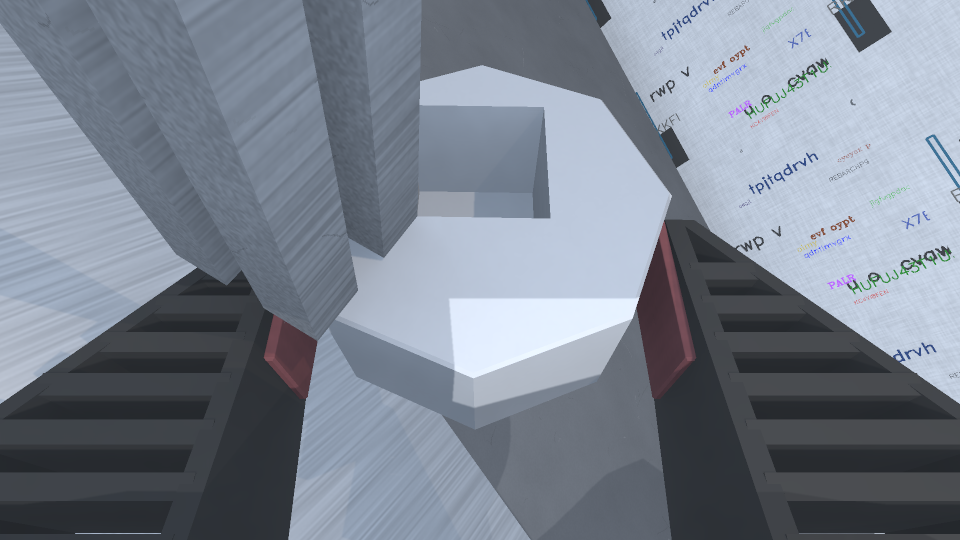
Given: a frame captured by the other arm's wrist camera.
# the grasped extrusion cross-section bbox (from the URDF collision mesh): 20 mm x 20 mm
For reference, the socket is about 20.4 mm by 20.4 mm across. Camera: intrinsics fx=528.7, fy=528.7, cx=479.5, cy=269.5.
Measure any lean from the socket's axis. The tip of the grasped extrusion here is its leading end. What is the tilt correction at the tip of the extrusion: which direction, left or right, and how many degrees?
Right, 6°

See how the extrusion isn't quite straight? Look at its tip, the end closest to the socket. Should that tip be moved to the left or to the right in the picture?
Right

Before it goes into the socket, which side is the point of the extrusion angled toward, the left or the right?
It's angled toward the left.

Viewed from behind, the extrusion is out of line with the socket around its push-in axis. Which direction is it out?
Clockwise

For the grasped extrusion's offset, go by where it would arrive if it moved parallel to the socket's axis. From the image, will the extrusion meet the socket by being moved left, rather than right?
No

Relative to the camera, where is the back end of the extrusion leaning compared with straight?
Toward the camera

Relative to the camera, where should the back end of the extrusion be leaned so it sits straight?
Away from the camera

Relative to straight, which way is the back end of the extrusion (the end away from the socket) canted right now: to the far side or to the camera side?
Camera side

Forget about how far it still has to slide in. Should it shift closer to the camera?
No
